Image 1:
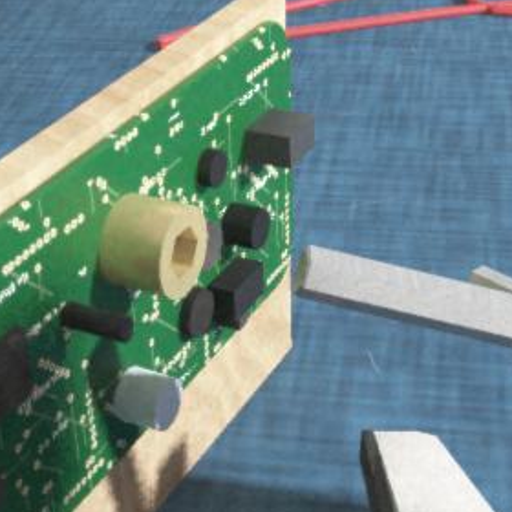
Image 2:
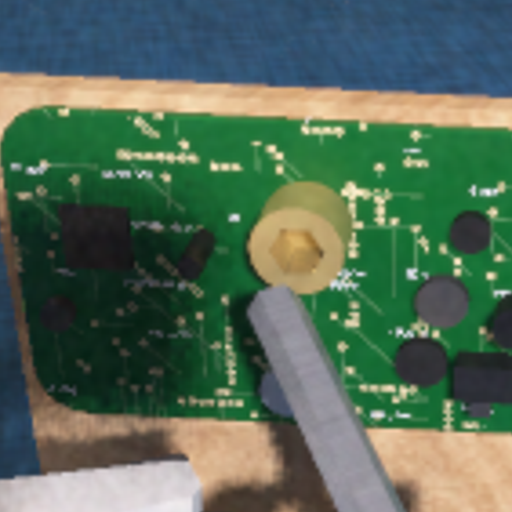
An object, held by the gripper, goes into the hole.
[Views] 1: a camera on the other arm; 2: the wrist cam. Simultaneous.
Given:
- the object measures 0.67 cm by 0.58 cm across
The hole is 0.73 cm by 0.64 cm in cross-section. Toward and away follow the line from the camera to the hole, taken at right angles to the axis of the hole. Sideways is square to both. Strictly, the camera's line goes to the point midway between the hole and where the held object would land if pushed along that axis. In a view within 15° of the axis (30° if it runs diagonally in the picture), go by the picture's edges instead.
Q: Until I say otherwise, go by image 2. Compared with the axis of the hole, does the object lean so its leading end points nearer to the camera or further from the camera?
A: nearer
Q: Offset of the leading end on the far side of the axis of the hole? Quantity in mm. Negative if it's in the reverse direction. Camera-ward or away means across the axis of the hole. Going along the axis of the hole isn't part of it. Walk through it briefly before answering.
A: Image 2: leading end at [272, 301], hole at [296, 252]
Image 1: leading end at [300, 270], hole at [184, 252]
Let g be the gap along the axis, d the offset away from image 2's camera, and s the offset to the right in image 2
s ≈ -0.5 mm
In image 2 it looks 6.6 mm out along the axis: 0.47 g + 0.88 d = 6.6
In image 1 it looks 14.4 mm out along the axis: 0.89 g + 0.09 d + 0.44 s = 14.4
Solving: g = 16.6 mm, d = -1.3 mm
So: -1.3
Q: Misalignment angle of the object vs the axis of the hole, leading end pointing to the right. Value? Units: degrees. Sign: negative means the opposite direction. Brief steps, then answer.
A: Leading end at [272, 301]
30 mm back along its center line: [362, 492]
If it were straight, that would be at [217, 437]
The difference has a component of 158.2 px to the right
At about 9.54 px/mm, that's 158.2 / 9.54 = 16.6 mm
Its back end leans asin(16.6 / 30) = 34° that way, so its leading end points to the left
So: -34
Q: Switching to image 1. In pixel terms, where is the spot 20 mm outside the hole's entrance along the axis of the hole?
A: [326, 285]
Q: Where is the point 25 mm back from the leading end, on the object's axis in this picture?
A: [489, 315]
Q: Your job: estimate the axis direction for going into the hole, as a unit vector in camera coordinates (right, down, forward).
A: [-0.86, -0.21, 0.46]
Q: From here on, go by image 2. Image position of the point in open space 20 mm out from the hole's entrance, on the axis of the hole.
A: [267, 325]
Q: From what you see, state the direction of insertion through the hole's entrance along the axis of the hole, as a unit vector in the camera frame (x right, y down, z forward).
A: [0.03, -0.51, 0.86]
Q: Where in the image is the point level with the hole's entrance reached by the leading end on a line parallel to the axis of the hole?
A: [296, 243]
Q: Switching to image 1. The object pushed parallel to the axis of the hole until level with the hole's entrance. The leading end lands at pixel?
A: [183, 244]
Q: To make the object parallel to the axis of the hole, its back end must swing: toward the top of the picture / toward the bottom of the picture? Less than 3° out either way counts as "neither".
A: neither
